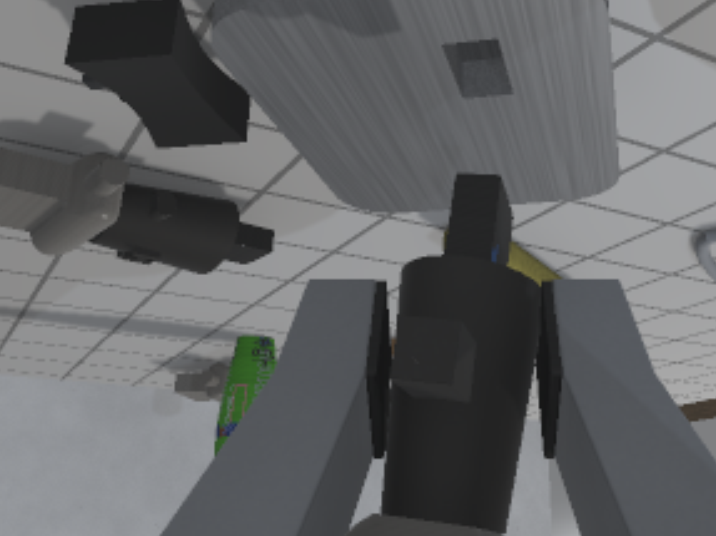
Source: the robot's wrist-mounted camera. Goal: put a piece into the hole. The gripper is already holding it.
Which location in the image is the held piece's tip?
(486, 193)

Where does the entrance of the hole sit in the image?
(479, 70)

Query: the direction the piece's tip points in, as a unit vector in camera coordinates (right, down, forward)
[0.13, -0.91, 0.40]

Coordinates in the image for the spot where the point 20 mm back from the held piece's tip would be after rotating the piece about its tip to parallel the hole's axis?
(489, 323)

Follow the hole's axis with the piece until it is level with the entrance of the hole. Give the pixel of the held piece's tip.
(483, 70)

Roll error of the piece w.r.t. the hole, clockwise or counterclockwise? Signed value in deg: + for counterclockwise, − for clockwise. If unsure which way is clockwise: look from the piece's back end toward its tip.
-1

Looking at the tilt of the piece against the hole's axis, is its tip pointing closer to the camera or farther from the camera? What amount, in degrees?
1° closer

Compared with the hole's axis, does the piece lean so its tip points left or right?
right

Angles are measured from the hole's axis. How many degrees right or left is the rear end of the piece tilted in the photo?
8° left.

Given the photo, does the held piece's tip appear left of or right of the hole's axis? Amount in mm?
0.7 mm right

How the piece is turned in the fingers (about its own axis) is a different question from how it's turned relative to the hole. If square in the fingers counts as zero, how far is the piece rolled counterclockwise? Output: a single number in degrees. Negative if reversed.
10

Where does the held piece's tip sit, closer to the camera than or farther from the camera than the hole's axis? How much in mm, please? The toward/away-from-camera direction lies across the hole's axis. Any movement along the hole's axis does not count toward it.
0.1 mm closer
